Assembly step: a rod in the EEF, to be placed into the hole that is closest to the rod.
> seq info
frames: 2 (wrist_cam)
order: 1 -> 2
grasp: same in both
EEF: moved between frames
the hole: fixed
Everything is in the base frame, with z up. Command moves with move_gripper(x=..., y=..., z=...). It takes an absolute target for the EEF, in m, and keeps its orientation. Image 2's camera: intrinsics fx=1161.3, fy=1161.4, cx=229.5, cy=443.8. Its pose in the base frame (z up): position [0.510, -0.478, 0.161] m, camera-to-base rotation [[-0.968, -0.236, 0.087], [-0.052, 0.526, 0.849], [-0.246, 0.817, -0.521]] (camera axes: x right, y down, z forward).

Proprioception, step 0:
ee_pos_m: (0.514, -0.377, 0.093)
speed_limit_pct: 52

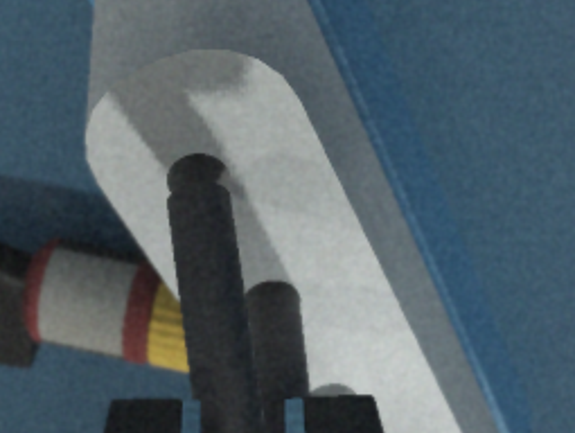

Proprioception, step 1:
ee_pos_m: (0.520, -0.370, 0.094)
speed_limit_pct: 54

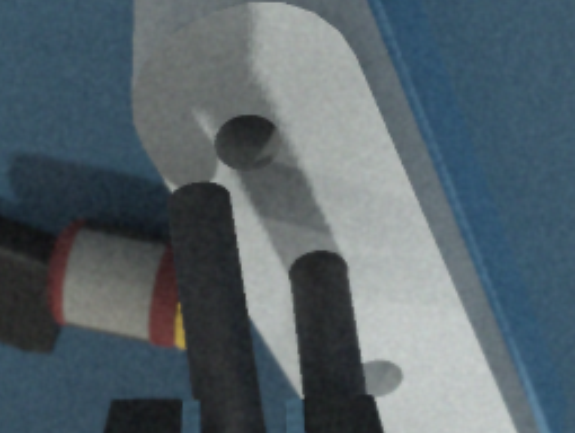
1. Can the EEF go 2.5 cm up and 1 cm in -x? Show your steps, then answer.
Now at (0.520, -0.370, 0.094)
Move by (-0.010, 0.000, 0.025)
x: 0.520 - 0.010 = 0.510
y: -0.370 + 0.000 = -0.370
z: 0.094 + 0.025 = 0.119
Answer: move_gripper(x=0.510, y=-0.370, z=0.119)
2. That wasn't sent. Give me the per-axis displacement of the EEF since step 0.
(0.006, 0.007, 0.001)
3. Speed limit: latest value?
54%
